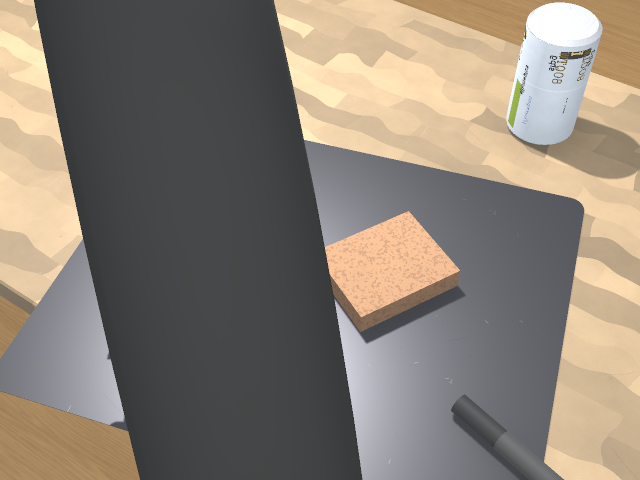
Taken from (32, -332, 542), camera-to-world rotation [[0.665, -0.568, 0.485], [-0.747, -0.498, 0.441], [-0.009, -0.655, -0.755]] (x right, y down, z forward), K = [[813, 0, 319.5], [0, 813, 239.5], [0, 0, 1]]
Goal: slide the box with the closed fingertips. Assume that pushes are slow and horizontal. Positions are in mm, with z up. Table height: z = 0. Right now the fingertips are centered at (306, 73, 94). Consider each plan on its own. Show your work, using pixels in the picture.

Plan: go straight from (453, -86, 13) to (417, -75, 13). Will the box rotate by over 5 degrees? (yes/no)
Center of mass: (385, 268)
Path: (435, 222) to (401, 240)
Looking along the push, its line passes 17 mm right of the center of mass.
Pushing on the right turns it counterclockwise.
Answer: yes

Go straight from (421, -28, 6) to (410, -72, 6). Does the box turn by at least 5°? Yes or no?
Center of mass: (385, 268)
Path: (360, 216) to (391, 248)
Looking along the push, its line passes 20 mm left of the center of mass.
Pushing on the left turns it clockwise.
Answer: Yes
